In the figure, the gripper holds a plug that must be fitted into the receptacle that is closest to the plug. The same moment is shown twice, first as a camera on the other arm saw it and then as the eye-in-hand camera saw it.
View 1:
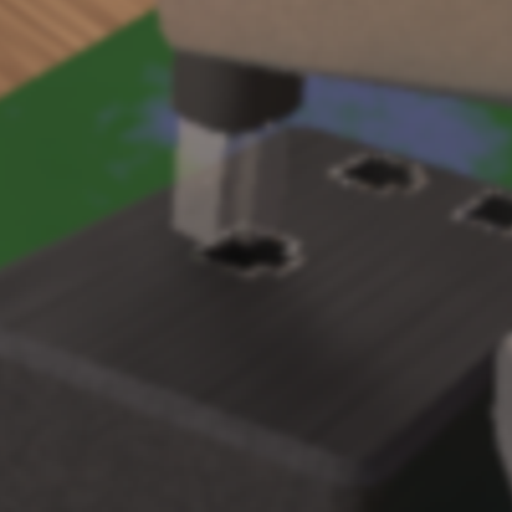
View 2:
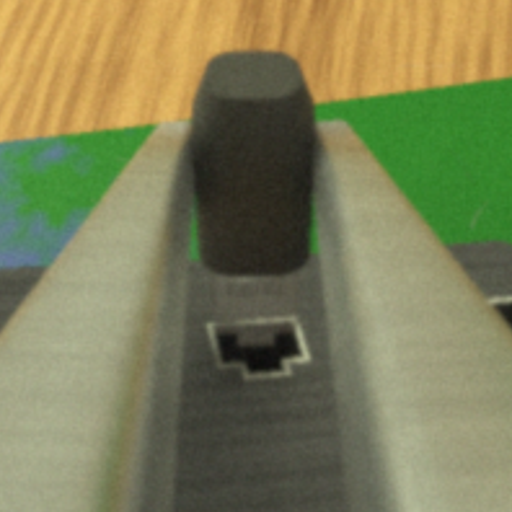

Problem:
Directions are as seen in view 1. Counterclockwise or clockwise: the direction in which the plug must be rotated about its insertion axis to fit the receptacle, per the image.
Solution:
counterclockwise
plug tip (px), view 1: [227, 222]
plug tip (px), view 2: [255, 316]
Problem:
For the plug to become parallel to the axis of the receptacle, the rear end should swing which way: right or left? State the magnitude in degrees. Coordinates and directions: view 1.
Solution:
right, 4 degrees
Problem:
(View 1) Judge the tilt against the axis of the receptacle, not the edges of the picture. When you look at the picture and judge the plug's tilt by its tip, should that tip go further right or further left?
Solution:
The tip should go further left.
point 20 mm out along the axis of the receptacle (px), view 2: [278, 246]
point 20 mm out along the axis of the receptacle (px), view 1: [271, 87]
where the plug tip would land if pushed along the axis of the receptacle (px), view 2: [253, 327]
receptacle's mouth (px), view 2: [258, 342]
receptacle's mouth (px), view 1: [245, 249]
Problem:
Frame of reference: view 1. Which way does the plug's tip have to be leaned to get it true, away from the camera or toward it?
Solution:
Toward
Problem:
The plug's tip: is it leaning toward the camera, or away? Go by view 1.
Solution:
away
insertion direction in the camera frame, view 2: [-0.20, 0.83, 0.52]
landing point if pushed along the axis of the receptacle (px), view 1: [223, 242]
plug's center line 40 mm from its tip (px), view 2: [253, 106]
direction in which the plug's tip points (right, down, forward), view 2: [-0.06, 0.82, 0.56]
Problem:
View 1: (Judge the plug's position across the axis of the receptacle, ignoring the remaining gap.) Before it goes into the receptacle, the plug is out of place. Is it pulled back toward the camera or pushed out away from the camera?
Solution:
Pushed out
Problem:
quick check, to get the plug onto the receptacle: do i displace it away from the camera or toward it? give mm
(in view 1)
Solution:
toward the camera, 1.1 mm
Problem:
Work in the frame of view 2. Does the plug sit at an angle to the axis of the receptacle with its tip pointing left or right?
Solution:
right
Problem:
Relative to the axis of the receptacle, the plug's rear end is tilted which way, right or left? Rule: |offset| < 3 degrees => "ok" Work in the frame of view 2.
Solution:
left
